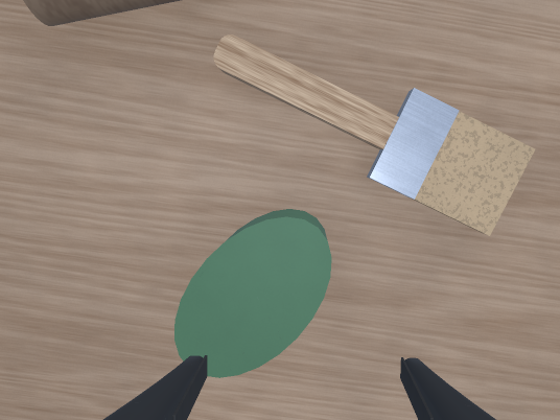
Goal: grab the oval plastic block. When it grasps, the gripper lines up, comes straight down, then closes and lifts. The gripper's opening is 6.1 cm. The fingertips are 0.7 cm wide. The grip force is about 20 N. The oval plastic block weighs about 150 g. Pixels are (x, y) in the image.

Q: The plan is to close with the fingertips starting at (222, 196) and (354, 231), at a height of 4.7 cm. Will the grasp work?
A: No.
